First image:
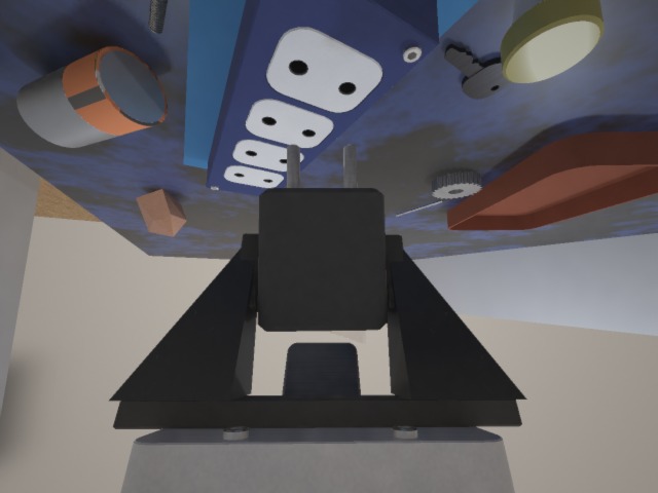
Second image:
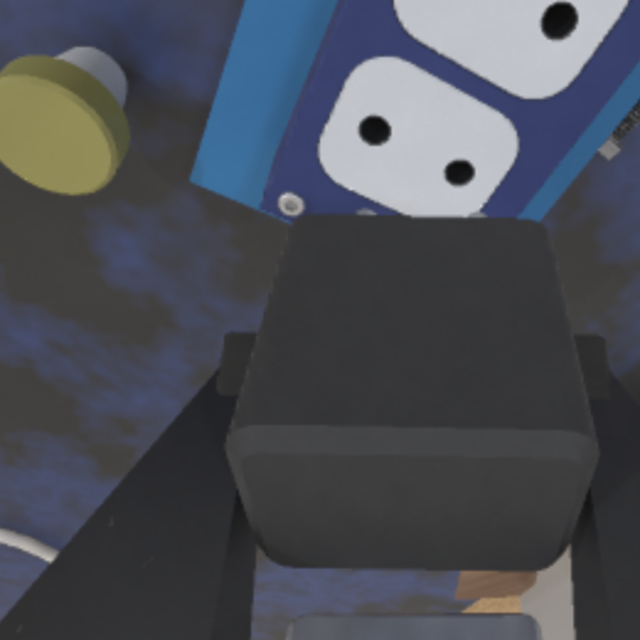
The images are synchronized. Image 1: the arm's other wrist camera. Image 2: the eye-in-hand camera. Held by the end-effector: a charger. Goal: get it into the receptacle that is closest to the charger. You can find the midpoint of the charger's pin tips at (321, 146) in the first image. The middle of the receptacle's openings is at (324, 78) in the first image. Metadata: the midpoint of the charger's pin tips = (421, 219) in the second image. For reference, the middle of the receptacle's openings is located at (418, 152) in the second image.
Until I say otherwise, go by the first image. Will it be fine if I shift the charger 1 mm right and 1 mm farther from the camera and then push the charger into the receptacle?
Not yet. That move goes the wrong way. Tilt the charger's tail end 3.4 degrees closer to the camera, pivoting on its tip. Roll it 27.7 degrees clockwise, as seen from its tail end. Move the charger 1 mm right and 1 mm closer to the camera. Then push it straight in.
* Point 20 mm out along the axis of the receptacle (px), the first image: (323, 132)
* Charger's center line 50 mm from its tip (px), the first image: (322, 296)
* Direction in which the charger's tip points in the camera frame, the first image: [-0.01, -1.00, 0.08]
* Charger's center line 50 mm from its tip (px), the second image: (414, 456)
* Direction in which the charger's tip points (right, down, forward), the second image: [0.01, -0.71, 0.71]
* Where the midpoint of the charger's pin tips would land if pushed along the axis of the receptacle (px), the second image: (421, 146)
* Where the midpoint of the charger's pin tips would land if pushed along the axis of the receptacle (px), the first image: (322, 81)
